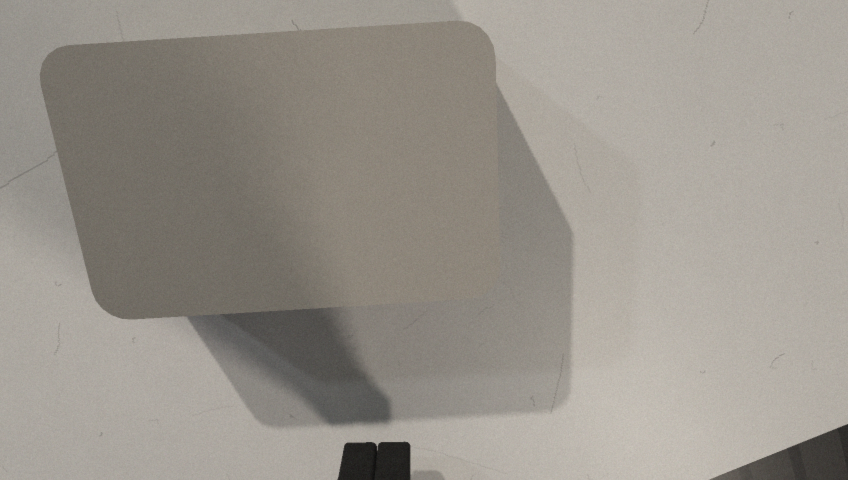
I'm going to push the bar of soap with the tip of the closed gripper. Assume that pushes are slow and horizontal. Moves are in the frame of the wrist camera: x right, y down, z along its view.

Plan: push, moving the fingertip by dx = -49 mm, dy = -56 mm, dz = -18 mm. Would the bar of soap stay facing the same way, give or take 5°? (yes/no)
no
